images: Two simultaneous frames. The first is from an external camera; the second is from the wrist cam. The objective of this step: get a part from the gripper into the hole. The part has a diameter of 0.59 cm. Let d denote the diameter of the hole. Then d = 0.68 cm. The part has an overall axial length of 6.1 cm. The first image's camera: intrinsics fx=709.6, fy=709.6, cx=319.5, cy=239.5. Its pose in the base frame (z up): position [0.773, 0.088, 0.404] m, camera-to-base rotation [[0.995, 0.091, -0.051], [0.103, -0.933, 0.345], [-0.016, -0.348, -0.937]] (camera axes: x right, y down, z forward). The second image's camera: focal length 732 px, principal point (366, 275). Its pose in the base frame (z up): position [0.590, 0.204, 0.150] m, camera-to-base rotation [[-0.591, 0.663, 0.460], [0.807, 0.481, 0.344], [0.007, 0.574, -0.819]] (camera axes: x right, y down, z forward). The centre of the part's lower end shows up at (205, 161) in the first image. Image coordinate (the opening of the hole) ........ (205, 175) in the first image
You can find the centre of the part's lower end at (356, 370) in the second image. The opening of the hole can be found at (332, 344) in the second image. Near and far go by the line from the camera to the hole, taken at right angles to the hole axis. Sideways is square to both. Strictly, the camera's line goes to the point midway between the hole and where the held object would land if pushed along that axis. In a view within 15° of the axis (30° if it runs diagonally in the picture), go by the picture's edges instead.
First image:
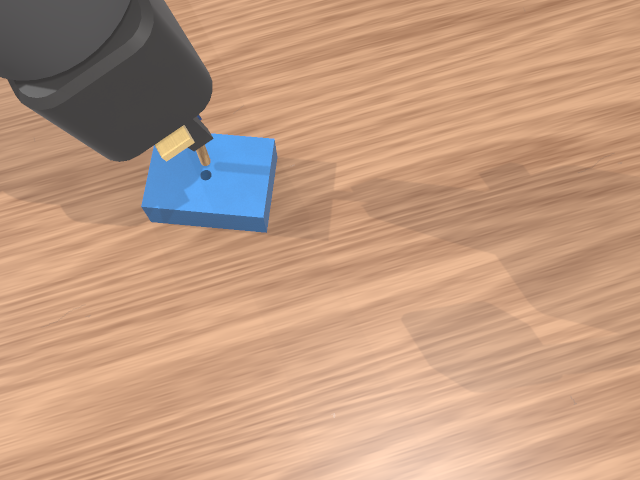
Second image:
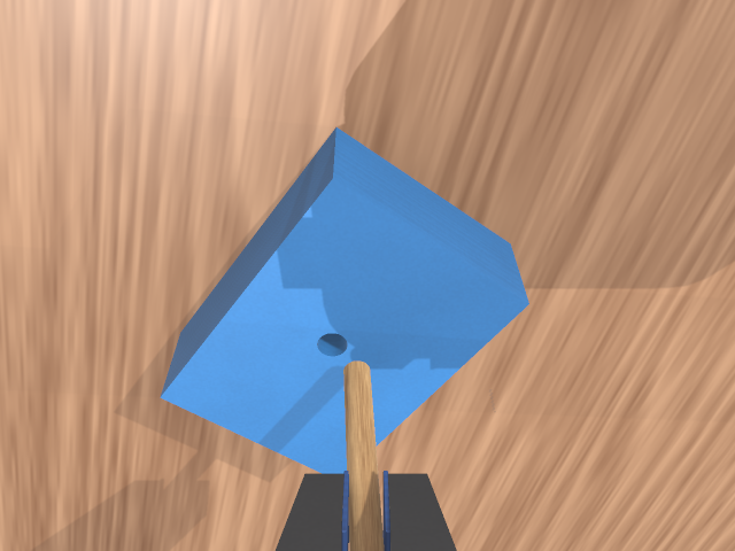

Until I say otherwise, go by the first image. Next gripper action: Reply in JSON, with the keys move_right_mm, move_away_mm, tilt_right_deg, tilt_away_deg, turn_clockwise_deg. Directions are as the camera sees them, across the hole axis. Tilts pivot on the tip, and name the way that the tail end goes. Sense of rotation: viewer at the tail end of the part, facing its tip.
{"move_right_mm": -2.7, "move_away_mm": -6.0, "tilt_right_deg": 0, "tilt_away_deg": -2, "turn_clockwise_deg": 0}
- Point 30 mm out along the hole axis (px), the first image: (196, 151)
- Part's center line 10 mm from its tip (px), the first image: (202, 153)
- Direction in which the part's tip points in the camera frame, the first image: [0.04, 0.38, 0.92]
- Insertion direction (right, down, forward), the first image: [0.02, 0.35, 0.94]
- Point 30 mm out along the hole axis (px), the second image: (327, 447)
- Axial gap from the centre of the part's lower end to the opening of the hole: 5 mm
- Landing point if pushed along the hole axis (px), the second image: (356, 356)
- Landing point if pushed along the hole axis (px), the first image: (207, 165)
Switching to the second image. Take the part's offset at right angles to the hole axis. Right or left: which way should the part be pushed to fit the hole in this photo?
It should be pushed to the left.
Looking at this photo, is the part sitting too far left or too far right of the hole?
It's sitting too far right.
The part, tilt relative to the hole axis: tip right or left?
Left
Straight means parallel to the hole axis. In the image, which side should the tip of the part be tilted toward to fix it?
Right
